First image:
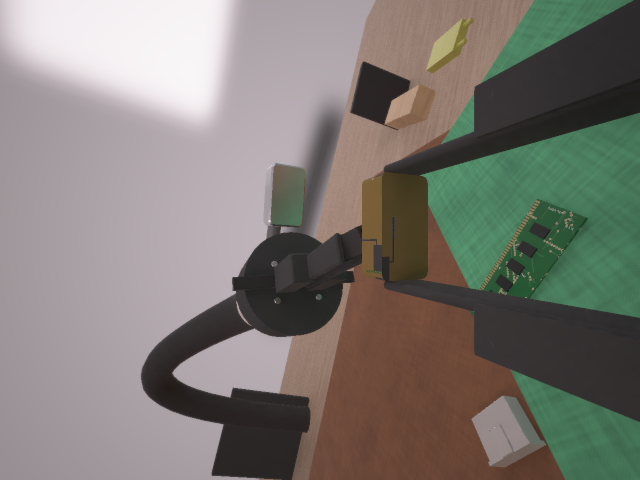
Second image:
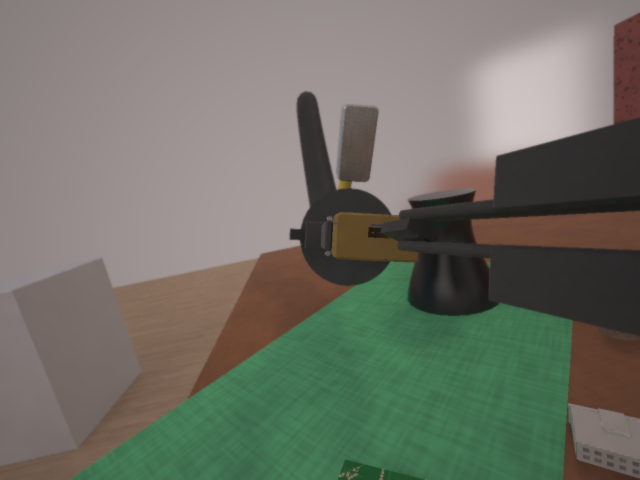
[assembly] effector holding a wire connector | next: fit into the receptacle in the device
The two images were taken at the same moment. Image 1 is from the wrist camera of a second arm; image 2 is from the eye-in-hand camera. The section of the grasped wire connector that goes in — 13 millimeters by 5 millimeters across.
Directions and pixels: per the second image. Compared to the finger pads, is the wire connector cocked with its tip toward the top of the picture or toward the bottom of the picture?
down
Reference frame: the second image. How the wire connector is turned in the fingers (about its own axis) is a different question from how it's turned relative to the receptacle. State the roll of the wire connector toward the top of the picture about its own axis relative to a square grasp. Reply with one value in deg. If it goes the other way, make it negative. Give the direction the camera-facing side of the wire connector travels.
20
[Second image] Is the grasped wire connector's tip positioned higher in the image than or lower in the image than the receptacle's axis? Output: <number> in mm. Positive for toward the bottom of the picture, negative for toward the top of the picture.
0.4
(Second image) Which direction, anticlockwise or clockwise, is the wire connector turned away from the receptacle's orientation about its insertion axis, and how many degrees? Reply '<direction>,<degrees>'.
clockwise,19
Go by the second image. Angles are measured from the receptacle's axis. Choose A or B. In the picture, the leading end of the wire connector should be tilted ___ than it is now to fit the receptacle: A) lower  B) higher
B
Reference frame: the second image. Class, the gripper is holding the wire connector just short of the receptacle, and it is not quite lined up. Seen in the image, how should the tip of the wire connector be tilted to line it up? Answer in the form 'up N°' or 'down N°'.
up 3°
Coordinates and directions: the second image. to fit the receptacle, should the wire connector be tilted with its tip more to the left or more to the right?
right
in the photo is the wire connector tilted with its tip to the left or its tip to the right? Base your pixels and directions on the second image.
left
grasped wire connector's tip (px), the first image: [364, 237]
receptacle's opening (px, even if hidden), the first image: [378, 231]
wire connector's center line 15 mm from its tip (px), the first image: [348, 245]
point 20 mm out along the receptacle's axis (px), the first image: [355, 232]
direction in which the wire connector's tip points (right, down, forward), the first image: [0.45, -0.27, -0.85]
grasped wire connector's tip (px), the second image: [393, 233]
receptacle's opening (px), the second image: [381, 232]
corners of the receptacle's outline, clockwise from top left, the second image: [368, 226], [394, 228], [394, 238], [367, 237]
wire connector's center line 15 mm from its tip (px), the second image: [413, 230]
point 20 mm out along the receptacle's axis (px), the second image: [393, 232]
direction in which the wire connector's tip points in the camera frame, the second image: [-0.31, 0.05, 0.95]
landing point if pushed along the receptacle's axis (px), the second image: [386, 233]
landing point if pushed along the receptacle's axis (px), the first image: [378, 237]
